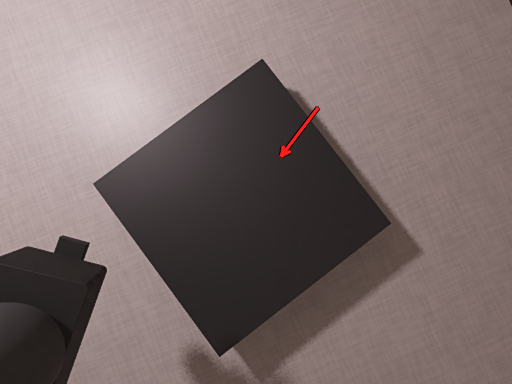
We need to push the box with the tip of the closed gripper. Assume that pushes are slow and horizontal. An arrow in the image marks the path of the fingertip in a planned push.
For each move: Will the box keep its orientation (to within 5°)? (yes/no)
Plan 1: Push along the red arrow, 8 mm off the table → yes
